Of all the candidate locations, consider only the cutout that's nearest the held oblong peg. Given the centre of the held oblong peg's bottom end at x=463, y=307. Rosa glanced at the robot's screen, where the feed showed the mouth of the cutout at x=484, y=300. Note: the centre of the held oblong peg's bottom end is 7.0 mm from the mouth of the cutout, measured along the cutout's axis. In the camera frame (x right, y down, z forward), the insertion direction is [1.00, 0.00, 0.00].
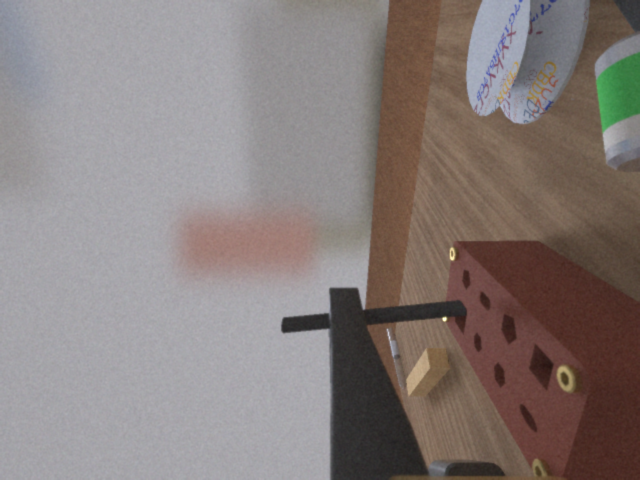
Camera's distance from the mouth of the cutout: 15.6 cm
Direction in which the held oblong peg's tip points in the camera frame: [0.99, -0.11, -0.04]
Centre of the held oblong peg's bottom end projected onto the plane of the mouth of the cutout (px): x=481, y=307
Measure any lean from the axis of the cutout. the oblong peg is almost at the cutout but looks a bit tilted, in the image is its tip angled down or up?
its tip is angled up.
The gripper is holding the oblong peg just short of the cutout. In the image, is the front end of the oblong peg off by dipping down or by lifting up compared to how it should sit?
up
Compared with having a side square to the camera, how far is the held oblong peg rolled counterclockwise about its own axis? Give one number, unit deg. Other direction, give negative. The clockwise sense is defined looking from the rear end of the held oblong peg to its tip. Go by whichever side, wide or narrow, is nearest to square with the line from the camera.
-34.1
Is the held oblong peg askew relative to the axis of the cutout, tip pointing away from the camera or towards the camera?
Towards
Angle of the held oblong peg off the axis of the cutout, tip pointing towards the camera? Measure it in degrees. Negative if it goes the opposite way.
3.1
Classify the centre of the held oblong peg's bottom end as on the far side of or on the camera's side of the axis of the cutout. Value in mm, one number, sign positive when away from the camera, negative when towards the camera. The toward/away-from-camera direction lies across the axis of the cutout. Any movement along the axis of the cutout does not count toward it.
3.2
